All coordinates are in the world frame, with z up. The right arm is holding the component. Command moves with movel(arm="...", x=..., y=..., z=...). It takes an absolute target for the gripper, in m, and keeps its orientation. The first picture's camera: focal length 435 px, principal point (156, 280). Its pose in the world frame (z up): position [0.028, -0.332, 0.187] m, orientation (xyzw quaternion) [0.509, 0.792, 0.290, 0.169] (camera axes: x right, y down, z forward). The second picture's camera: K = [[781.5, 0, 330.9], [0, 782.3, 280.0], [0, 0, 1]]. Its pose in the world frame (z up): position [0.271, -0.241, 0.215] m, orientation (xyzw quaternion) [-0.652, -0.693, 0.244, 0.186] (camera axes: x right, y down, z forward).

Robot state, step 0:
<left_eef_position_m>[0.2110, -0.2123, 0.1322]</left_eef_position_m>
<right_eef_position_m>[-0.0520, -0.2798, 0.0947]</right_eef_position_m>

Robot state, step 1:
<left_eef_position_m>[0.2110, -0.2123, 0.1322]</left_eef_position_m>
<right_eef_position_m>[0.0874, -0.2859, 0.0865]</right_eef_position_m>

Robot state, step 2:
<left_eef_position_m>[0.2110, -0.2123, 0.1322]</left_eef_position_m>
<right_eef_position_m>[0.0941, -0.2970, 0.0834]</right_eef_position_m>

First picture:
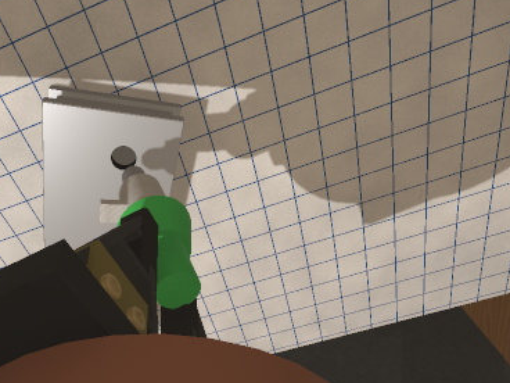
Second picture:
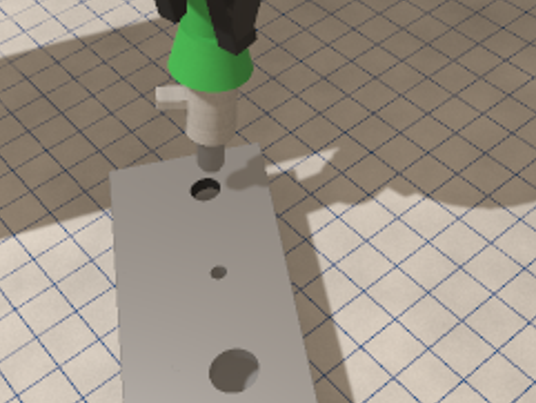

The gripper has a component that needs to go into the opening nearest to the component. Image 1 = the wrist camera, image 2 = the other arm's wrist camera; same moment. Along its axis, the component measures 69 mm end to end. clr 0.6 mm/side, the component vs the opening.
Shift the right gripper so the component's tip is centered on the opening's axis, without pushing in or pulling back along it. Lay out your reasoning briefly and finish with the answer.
Now at [0.0941, -0.2970, 0.0834]
Move by [0.0002, -0.0039, 0.0000]
x: 0.0941 + 0.0002 = 0.0943
y: -0.2970 - 0.0039 = -0.3009
z: 0.0834 + 0.0000 = 0.0834
Final answer: movel(arm="right", x=0.0943, y=-0.3009, z=0.0834)
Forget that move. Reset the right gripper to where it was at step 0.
movel(arm="right", x=-0.0520, y=-0.2798, z=0.0947)
